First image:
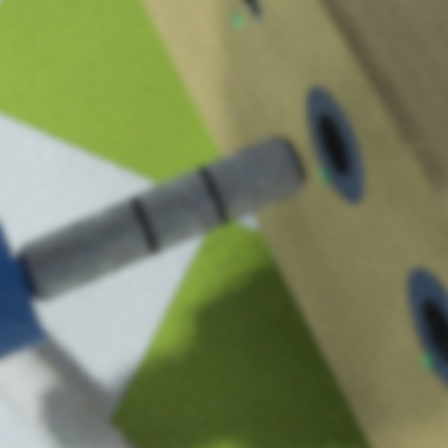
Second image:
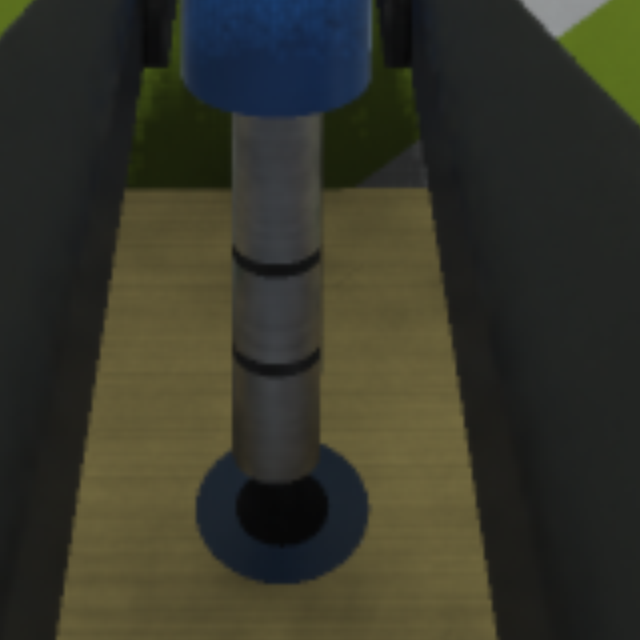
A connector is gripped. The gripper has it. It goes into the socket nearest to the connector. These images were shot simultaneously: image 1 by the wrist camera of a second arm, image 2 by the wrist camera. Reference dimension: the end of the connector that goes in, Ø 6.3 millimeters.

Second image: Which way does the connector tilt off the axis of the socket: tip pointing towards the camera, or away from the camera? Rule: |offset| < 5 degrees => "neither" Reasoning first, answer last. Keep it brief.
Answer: Tip at [276, 464]
30 mm back along its center line: [276, 72]
If it were straight, that would be at [274, 116]
The difference has a component of 50.4 px away from the camera
At about 9.25 px/mm, that's 50.4 / 9.25 = 5.4 mm
Its back end leans asin(5.4 / 30) = 10° that way, so its tip points towards the camera
Final answer: Towards

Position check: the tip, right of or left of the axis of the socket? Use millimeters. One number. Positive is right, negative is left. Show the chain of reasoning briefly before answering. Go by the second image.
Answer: Tip at [276, 464], socket at [282, 506]
Gap along the axis ≈ 4.4 mm
Pushed straight in, it lands at [277, 511]
Its miss has a component of 5.3 px left
Scale that way ≈ 13.66 px/mm
Offset = 5.3 / 13.66 = 0.4 mm
Final answer: -0.4
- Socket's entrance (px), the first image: [334, 144]
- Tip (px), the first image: [297, 158]
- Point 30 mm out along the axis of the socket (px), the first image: [60, 238]
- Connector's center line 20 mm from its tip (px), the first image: [116, 237]
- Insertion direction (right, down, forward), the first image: [0.93, -0.27, 0.24]
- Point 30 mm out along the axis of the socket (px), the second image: [280, 167]
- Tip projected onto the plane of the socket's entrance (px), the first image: [336, 145]

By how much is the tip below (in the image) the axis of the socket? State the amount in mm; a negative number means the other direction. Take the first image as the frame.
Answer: 0.1
